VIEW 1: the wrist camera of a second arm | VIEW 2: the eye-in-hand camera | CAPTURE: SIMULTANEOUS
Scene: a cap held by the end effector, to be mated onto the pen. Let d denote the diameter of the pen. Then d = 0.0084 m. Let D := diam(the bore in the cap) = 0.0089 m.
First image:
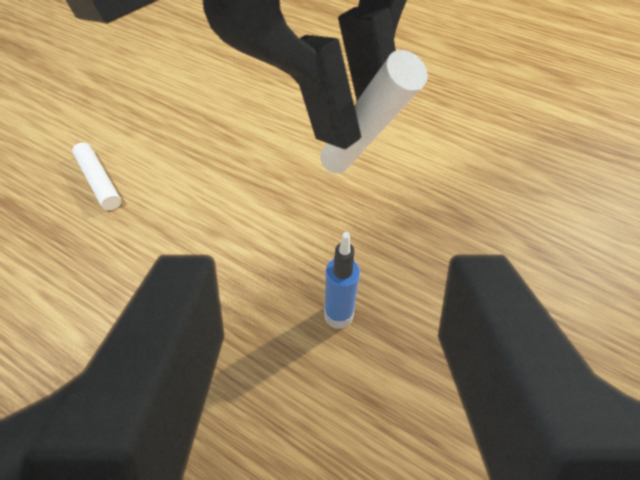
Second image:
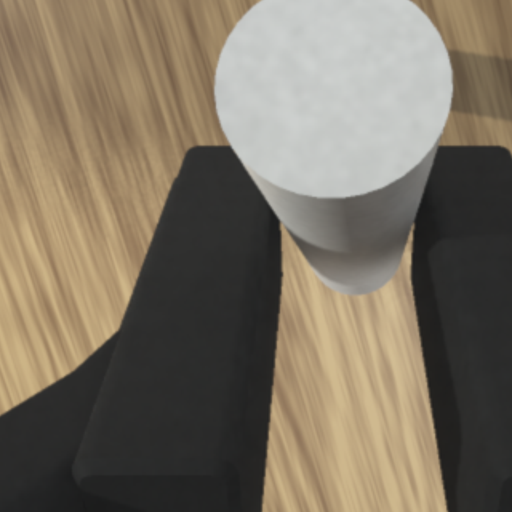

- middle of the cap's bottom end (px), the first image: (334, 159)
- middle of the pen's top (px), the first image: (346, 234)
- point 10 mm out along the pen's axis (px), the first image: (347, 218)
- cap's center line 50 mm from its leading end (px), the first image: (404, 73)
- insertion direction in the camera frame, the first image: [0.00, 0.55, 0.84]
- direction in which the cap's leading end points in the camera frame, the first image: [-0.31, 0.25, 0.92]
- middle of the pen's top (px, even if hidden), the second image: (422, 90)
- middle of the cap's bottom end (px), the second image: (355, 246)
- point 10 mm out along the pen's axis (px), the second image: (430, 96)
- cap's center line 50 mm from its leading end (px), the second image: (334, 92)
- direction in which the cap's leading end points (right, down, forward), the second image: [0.06, 0.32, 0.95]
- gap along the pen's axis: 19.5 mm
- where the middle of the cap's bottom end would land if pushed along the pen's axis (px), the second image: (353, 207)
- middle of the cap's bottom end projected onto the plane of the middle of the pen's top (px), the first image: (333, 194)

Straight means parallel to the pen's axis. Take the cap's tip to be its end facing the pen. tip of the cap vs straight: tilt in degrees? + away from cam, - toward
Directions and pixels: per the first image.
+16°

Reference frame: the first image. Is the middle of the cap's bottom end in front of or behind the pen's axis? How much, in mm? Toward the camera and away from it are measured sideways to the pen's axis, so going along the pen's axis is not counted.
behind, 18.3 mm

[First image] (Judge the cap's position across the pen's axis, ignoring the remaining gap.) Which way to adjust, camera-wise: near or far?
Near.

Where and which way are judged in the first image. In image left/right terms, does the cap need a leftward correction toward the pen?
No

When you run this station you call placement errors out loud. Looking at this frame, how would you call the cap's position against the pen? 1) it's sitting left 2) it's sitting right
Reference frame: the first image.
1

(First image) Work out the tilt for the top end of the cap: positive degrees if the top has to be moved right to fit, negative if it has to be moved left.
-19°

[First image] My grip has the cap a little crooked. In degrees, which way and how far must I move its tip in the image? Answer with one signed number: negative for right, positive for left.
-19°
